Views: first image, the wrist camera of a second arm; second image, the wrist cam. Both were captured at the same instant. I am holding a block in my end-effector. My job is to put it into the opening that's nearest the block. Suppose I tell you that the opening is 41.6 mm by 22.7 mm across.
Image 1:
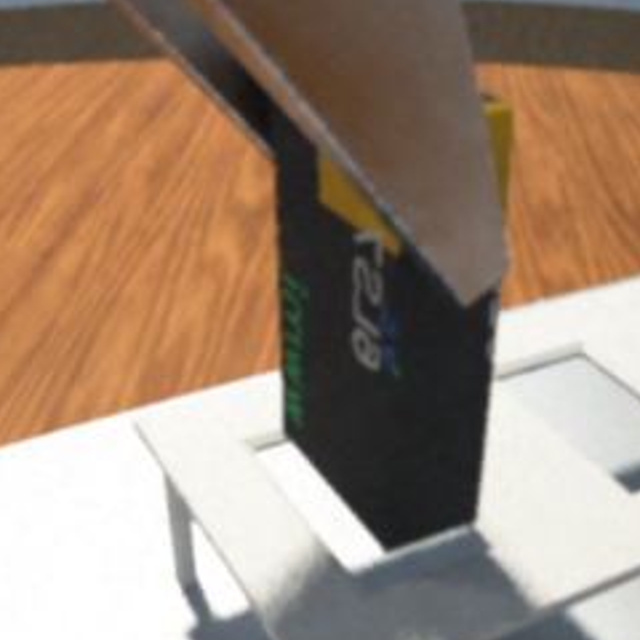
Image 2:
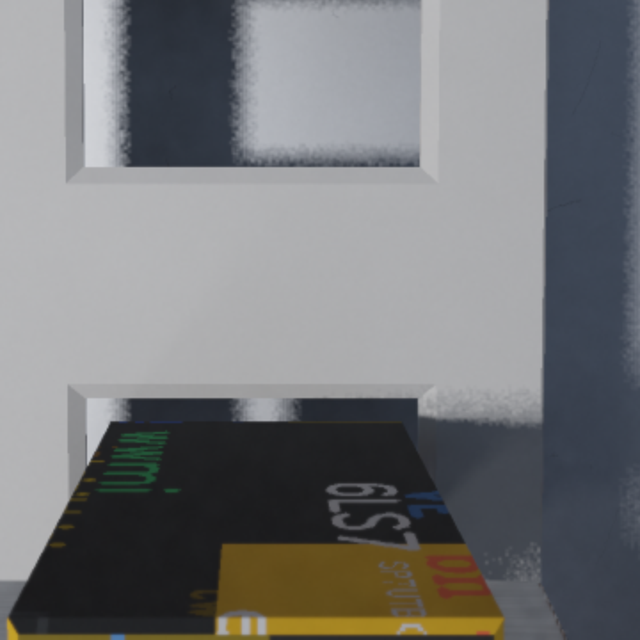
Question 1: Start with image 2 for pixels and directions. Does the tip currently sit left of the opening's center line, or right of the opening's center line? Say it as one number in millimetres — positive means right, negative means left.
0.5
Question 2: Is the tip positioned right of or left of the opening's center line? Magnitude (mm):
Right, 0.5 mm
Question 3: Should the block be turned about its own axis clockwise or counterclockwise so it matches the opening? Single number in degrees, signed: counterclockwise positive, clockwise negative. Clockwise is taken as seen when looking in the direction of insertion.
0
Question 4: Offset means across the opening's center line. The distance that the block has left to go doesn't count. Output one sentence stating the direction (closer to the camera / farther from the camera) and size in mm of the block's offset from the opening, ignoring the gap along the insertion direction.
The block is 1.1 mm closer to the camera.
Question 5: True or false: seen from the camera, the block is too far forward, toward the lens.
True
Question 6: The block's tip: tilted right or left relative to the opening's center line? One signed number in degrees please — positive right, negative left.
0
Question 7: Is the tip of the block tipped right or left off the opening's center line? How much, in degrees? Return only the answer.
0°
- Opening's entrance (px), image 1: [367, 489]
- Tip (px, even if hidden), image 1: [374, 479]
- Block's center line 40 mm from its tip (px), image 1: [381, 252]
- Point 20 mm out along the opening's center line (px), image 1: [370, 385]
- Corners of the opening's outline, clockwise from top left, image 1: [251, 443], [365, 409], [495, 542], [368, 589]
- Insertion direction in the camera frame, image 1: [0.07, 0.80, 0.60]
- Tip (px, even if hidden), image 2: [256, 486]
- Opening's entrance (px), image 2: [252, 490]
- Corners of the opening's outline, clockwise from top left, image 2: [83, 400], [420, 400], [419, 580], [85, 580]
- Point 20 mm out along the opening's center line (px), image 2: [251, 540]
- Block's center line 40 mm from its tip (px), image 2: [256, 603]
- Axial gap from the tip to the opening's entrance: 2.1 mm
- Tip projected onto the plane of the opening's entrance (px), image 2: [256, 481]
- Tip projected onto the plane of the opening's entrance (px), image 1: [374, 489]
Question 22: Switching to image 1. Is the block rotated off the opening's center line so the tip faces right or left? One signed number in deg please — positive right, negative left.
0
